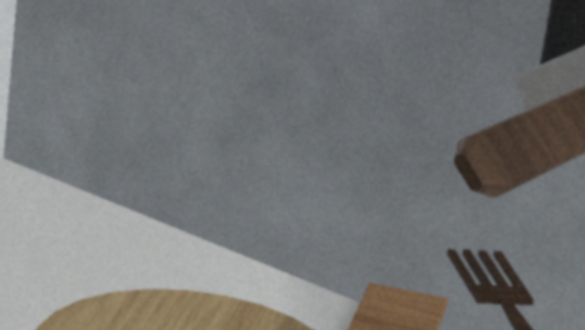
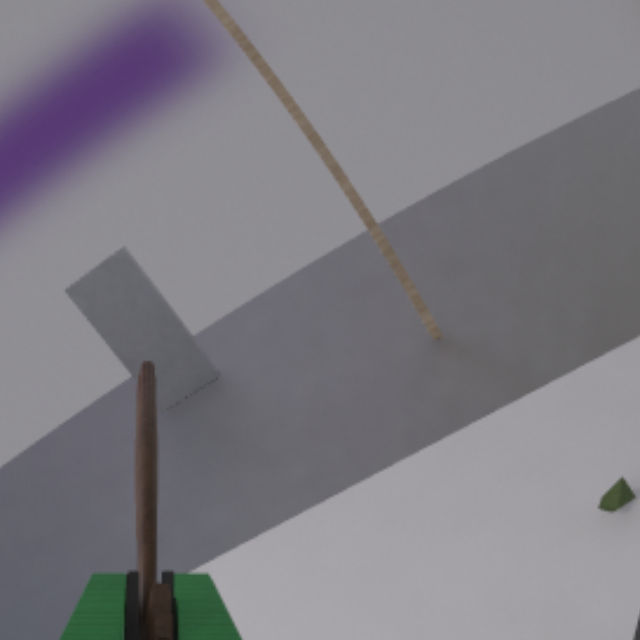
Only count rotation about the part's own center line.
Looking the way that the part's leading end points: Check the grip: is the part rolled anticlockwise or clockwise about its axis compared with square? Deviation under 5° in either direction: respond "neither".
Clockwise

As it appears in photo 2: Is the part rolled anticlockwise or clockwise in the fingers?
Clockwise

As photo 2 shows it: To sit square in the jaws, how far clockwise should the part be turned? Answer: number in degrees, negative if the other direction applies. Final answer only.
-10

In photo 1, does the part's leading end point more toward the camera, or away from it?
Toward
